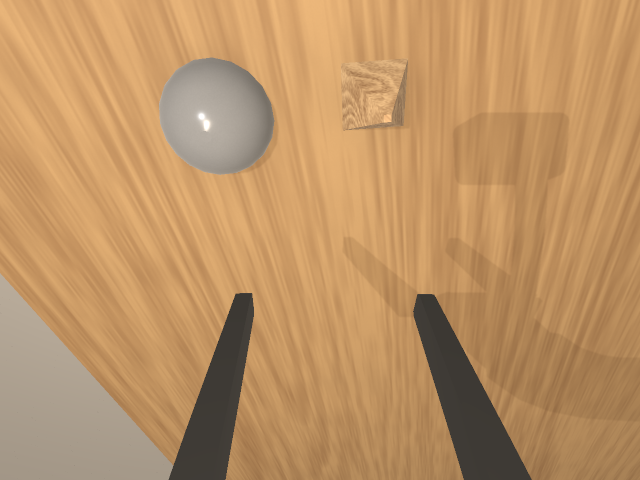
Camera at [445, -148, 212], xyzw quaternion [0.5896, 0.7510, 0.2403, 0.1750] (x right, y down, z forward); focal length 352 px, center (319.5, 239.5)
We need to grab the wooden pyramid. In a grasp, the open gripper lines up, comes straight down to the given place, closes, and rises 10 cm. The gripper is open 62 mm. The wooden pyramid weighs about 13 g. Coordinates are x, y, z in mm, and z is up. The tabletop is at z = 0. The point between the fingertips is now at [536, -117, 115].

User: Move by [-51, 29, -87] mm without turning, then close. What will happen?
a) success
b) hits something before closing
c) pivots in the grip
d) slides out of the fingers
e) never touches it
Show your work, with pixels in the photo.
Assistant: Open fingertips: [346, 122] and [465, 124]
Their height above the table: 28 mm
Way in: clear.
The fingers overlap it by 17 mm from their tips.
Width at the pads: 15 mm
Once gripped, the pads press on it about 20° from head-on.
Weight: about 13 g
Center of mass: [377, 101], 5 mm horizontally from the middle of where it's gripped
The pads can hold that.
Answer: a
